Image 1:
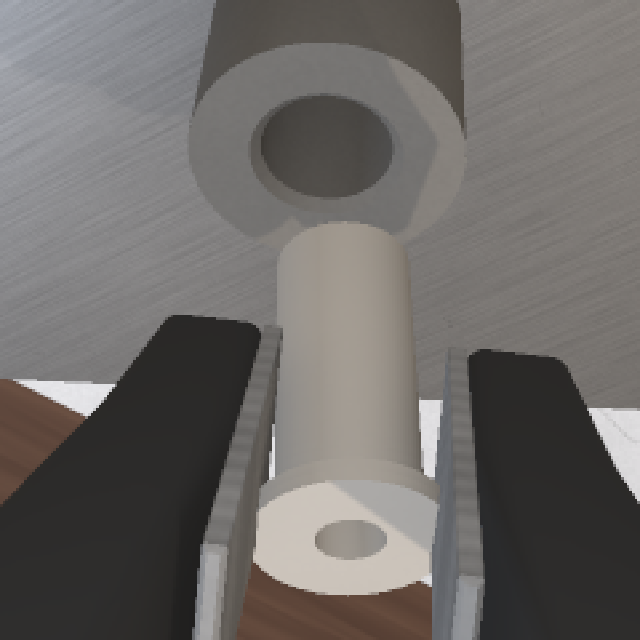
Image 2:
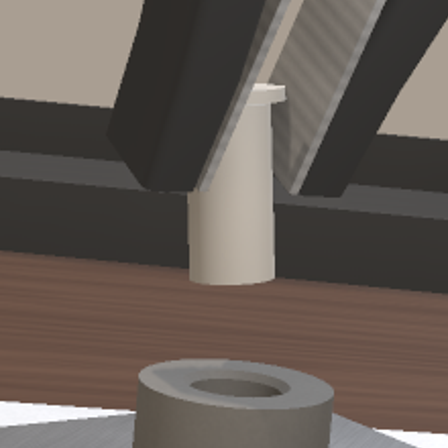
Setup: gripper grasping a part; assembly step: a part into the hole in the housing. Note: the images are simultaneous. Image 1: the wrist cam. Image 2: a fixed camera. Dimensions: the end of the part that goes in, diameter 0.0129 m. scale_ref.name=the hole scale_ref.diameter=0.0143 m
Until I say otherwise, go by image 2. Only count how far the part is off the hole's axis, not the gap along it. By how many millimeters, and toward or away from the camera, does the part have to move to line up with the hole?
1.5 mm away from the camera.
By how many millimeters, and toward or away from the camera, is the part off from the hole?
1.5 mm toward the camera.
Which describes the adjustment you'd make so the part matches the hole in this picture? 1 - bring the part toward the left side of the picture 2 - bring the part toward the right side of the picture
2
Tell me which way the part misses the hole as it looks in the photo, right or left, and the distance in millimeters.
Left, 2.1 millimeters
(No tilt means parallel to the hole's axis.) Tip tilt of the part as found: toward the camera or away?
As found, the tip is tilted 2° toward the camera.
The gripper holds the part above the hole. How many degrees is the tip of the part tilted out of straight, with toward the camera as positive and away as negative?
+2°
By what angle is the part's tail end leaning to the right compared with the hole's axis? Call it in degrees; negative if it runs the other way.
-7
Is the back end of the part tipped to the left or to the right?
left
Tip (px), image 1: (343, 266)
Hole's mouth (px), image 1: (326, 155)
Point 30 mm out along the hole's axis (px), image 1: (308, 371)
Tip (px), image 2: (232, 278)
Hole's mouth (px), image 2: (236, 383)
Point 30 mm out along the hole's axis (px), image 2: (254, 189)
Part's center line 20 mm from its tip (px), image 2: (229, 146)
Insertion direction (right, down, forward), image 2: [-0.09, 0.99, 0.07]
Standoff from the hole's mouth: 16.4 mm
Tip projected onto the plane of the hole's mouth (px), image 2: (222, 384)
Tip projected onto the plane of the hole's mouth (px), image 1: (350, 157)
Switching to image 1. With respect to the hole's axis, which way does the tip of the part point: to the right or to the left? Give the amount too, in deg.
Left, 4°
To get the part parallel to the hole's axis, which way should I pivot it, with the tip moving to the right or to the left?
Right
